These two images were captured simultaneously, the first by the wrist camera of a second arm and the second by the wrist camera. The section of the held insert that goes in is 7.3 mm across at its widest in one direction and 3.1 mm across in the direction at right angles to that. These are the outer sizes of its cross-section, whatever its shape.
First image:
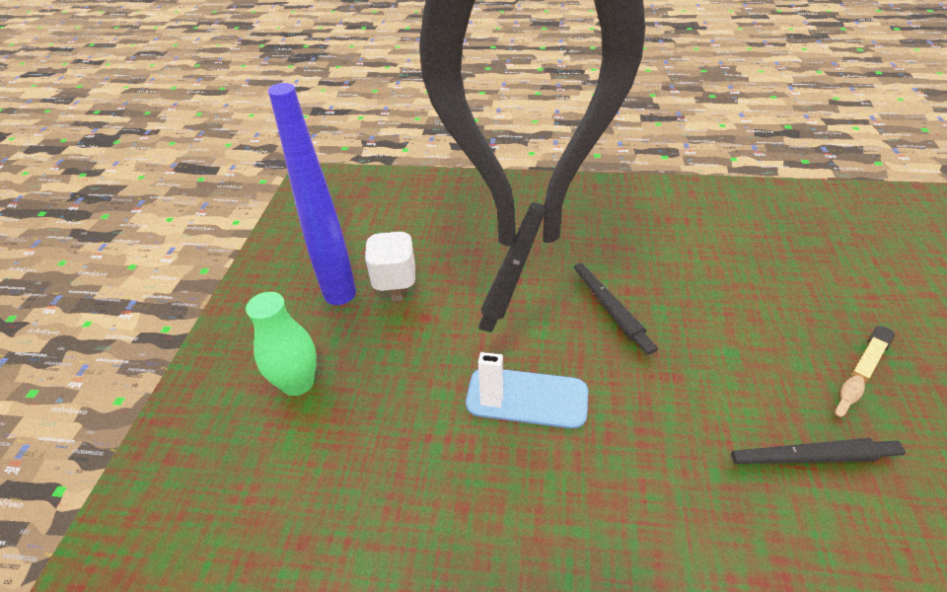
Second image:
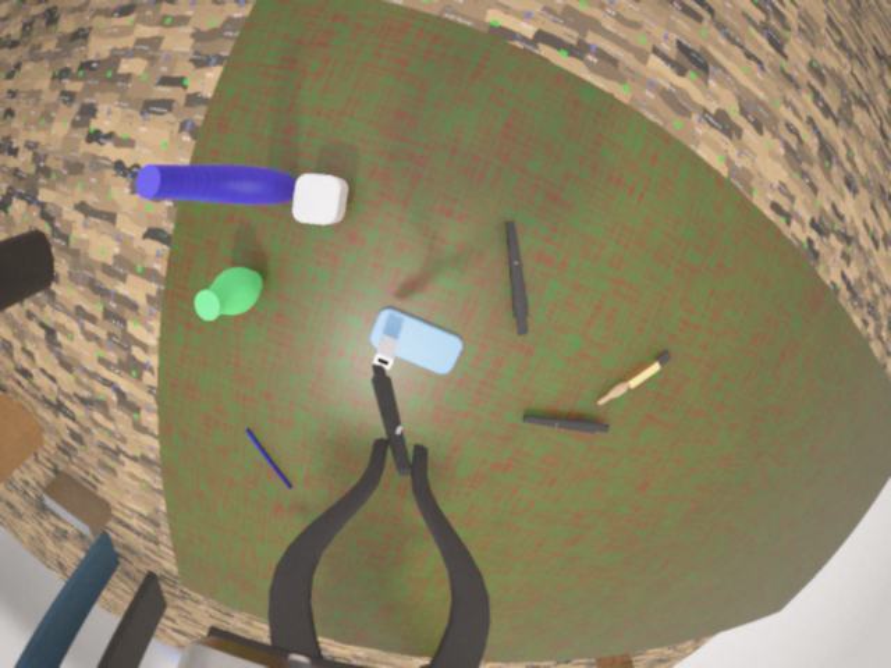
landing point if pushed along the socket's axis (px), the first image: (486, 352)
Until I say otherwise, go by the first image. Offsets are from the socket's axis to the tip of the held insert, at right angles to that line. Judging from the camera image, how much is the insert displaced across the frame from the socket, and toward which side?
1.8 mm toward the left
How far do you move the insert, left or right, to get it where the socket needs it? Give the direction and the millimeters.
1.8 mm right
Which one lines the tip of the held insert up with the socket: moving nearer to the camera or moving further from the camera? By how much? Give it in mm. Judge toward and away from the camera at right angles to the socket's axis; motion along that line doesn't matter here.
4.2 mm nearer
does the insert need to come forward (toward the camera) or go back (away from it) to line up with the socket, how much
forward, 4.2 mm
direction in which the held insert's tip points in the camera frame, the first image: [-0.23, 0.61, 0.76]
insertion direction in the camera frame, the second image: [-0.04, -0.33, 0.94]
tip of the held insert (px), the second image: (378, 366)
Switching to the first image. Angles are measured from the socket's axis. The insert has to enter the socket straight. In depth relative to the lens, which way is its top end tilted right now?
Toward the lens
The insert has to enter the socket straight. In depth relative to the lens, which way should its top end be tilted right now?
Away from the lens
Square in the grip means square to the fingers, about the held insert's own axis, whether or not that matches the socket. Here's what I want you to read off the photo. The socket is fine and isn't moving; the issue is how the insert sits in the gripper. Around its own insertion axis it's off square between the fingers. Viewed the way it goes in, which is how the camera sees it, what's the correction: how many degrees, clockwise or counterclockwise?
10.5 degrees counterclockwise
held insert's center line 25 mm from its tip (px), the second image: (384, 392)
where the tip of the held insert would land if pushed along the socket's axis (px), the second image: (381, 354)
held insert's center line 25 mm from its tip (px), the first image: (499, 296)
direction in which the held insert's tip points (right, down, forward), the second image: [-0.28, -0.47, 0.84]
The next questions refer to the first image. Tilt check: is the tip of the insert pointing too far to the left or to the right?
left
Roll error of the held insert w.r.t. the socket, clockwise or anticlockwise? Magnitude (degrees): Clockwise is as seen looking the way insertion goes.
3.9° anticlockwise
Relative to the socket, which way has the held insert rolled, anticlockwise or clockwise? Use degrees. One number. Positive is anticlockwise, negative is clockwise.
3.9
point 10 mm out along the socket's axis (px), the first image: (489, 345)
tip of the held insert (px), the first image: (485, 328)
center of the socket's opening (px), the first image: (490, 358)
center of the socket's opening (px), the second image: (383, 361)
